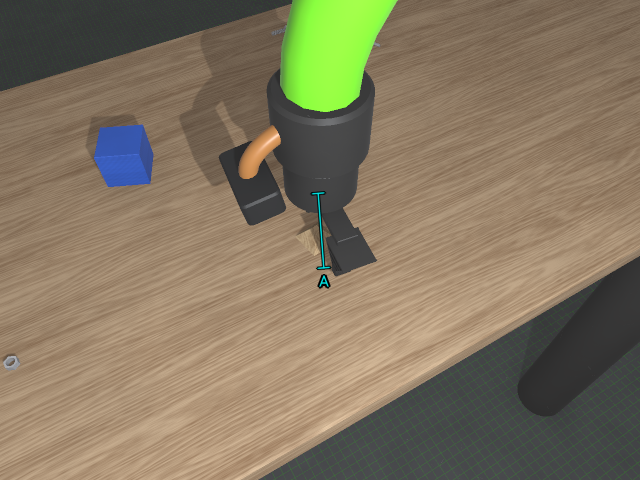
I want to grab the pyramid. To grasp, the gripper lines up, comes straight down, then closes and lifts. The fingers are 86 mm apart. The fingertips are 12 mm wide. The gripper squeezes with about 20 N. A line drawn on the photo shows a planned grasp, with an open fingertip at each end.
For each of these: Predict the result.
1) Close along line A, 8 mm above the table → It slips out of the fingers as they lift.
